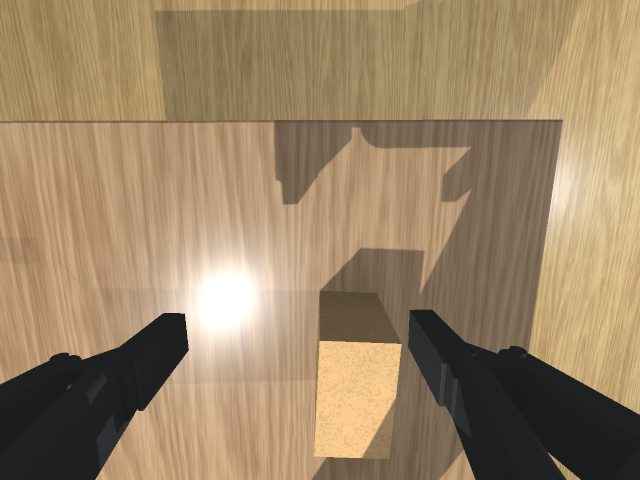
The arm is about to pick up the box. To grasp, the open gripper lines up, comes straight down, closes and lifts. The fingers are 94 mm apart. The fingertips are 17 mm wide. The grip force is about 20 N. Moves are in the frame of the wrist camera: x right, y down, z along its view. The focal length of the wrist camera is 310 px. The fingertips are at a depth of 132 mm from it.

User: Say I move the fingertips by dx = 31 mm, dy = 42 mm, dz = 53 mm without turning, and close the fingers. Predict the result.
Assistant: It's held firmly, and lifts cleanly.

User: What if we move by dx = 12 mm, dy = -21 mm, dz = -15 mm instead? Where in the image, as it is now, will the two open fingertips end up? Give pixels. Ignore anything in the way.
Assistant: (201, 287) and (450, 283)

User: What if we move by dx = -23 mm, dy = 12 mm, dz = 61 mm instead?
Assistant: (192, 321) and (343, 319)

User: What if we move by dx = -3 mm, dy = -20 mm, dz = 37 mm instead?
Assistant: (211, 275) and (383, 273)

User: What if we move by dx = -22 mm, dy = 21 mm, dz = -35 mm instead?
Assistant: (69, 431) and (370, 427)
